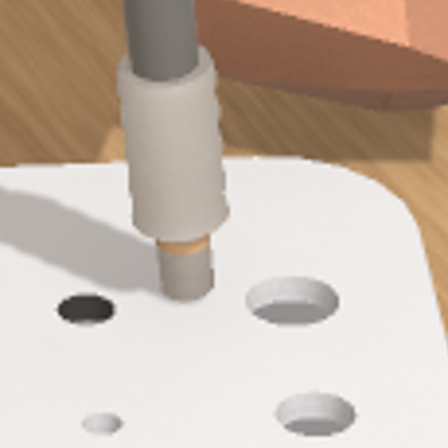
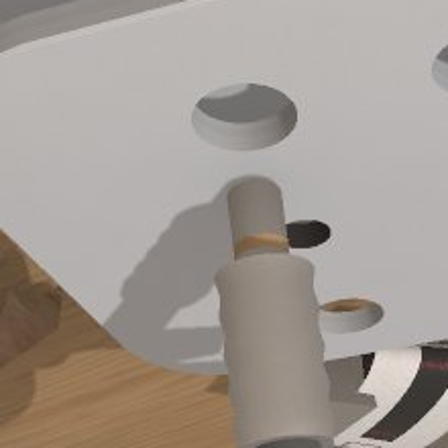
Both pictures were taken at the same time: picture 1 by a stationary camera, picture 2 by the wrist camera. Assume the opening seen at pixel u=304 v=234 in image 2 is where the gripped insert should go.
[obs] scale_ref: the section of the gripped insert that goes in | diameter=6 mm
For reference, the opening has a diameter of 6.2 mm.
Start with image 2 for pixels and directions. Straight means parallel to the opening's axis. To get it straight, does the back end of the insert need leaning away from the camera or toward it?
Toward the camera
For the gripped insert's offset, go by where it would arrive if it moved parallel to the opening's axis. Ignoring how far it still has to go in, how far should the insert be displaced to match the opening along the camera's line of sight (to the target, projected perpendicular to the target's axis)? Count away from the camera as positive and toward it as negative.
+10.7 mm
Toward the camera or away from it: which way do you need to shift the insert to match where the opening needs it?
Away
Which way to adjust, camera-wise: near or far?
Far.
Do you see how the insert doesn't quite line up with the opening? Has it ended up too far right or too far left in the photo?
It's ended up too far left.
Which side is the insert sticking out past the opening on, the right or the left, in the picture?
left
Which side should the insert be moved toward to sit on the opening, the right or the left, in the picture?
right
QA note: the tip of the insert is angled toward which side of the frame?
Left
